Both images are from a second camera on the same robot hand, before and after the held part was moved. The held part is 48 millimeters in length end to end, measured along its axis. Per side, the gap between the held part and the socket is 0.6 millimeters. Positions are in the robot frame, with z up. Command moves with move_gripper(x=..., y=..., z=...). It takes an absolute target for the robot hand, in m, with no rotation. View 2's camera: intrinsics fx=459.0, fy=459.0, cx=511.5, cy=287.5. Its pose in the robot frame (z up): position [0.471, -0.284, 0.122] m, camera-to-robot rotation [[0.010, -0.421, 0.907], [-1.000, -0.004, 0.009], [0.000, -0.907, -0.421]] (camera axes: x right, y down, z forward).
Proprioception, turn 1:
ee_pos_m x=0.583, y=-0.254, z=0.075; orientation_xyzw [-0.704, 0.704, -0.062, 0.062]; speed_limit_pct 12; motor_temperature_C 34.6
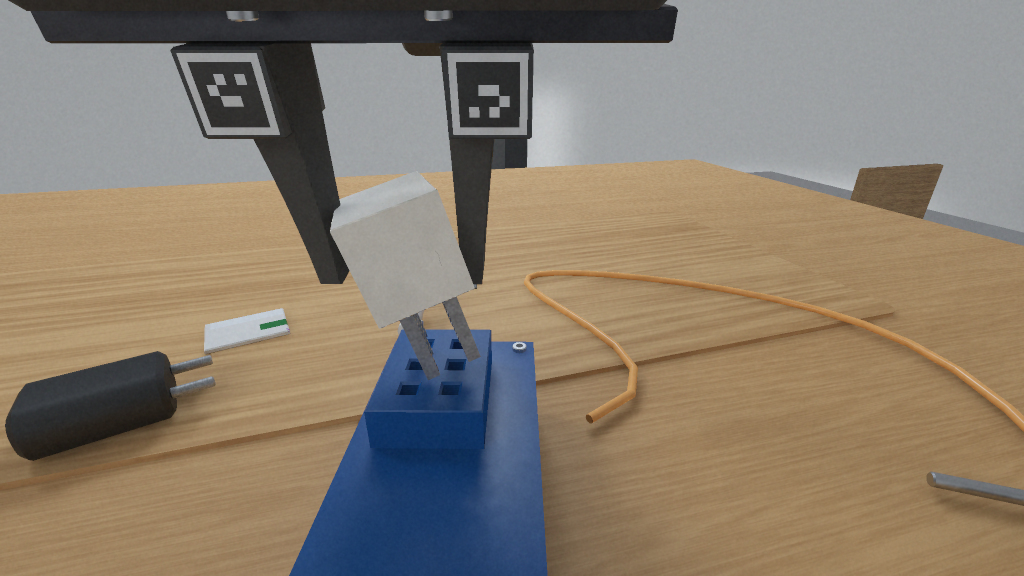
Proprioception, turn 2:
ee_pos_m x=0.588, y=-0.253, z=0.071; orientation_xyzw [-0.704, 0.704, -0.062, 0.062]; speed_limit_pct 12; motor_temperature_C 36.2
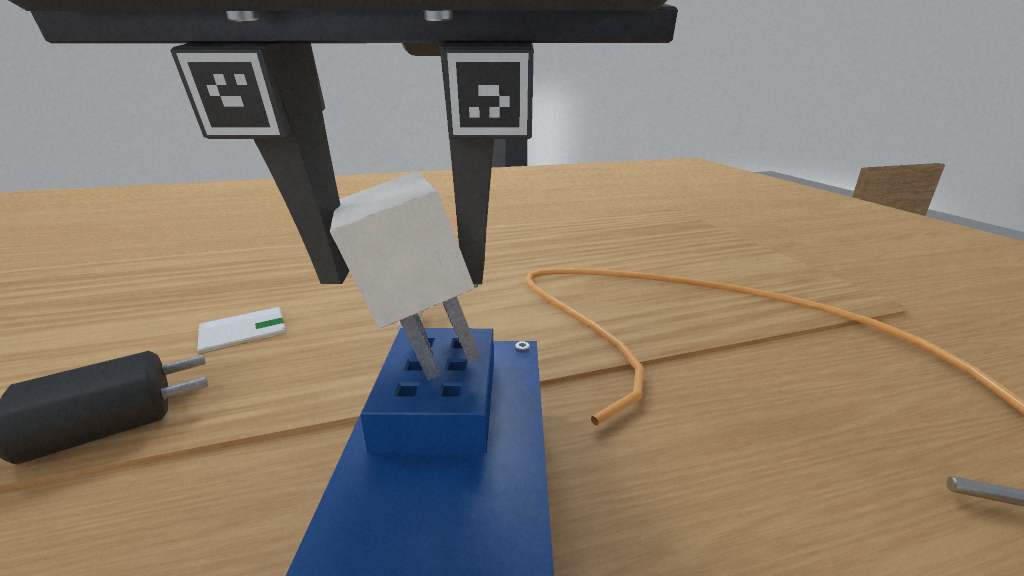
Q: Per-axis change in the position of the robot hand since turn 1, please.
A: x=0.005, y=0.001, z=-0.004
